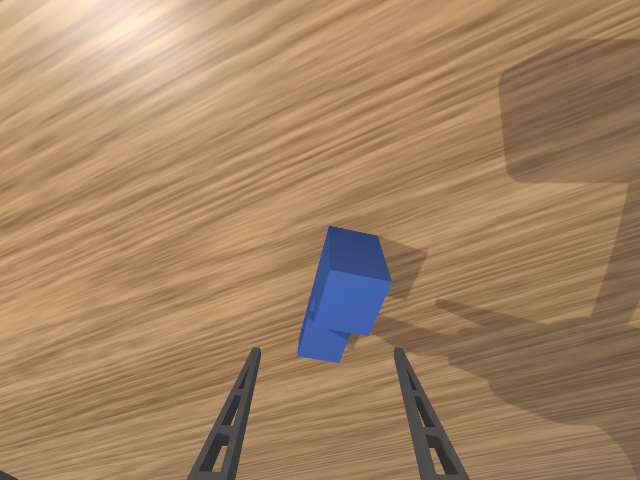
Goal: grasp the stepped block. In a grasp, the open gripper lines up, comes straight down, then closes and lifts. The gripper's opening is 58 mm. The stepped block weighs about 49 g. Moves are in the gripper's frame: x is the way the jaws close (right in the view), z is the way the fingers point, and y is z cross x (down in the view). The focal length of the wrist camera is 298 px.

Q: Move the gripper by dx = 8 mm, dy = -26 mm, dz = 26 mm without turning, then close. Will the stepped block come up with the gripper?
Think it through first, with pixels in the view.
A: Open fingertips: [282, 269] and [407, 268]
Their height above the table: 24 mm
Way in: clear.
The fingers overlap it by 16 mm from their tips.
Width at the pads: 27 mm
Once gripped, the pads press on it about 10° from head-on.
Weight: about 49 g
Center of mass: [339, 296], 24 mm horizontally from the middle of where it's gripped
The pads can hold that.
Answer: Yes.
